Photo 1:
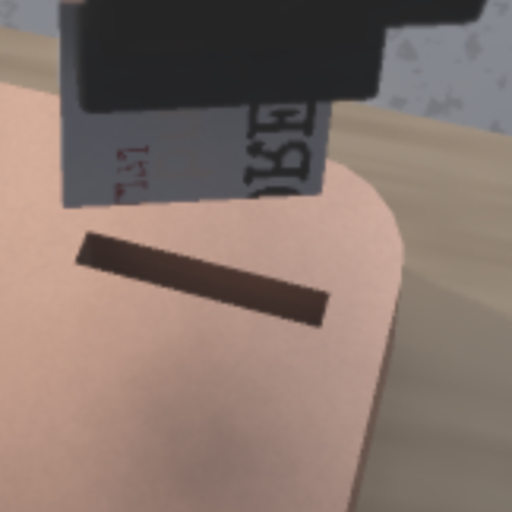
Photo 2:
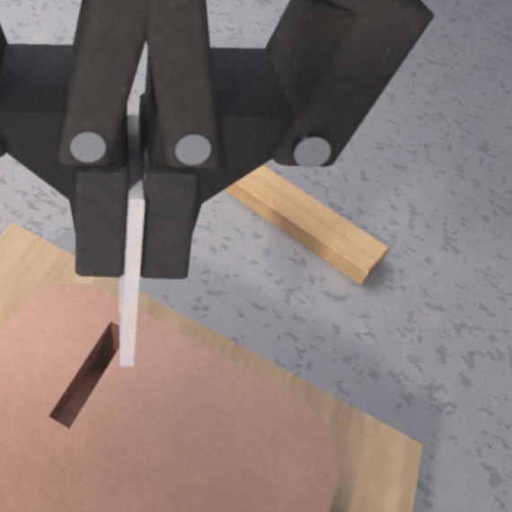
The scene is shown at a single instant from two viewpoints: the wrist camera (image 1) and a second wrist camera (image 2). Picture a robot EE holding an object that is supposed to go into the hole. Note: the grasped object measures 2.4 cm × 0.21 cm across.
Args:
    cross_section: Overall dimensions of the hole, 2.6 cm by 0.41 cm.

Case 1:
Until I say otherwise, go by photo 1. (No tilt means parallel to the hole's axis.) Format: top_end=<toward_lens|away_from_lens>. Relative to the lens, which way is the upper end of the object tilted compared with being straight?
top_end=away_from_lens

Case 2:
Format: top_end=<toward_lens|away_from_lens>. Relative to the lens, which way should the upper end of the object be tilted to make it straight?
top_end=toward_lens

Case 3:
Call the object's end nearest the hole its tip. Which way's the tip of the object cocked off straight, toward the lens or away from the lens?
Toward

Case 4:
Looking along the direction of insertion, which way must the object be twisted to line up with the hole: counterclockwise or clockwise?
clockwise

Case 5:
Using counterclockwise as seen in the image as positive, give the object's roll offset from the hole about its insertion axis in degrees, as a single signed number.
24.4

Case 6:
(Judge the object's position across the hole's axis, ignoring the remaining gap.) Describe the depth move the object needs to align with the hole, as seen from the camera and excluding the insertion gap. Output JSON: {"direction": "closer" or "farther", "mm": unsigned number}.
{"direction": "farther", "mm": 1.7}

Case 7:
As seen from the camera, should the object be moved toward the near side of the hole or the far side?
far

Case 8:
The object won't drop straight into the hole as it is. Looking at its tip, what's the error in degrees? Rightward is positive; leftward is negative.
-5.2°

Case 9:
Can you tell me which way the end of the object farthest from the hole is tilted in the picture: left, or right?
Right

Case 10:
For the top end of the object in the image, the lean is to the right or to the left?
right
